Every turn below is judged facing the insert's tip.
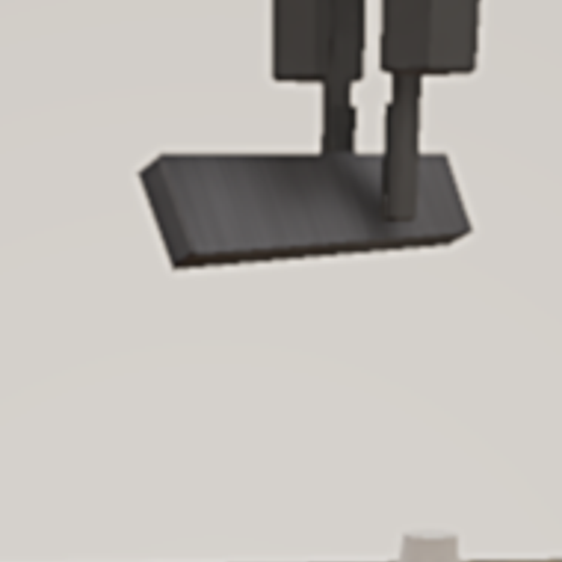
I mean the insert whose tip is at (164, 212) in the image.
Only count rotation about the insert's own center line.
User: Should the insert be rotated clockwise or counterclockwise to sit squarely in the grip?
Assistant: clockwise
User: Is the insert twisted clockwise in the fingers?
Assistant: no
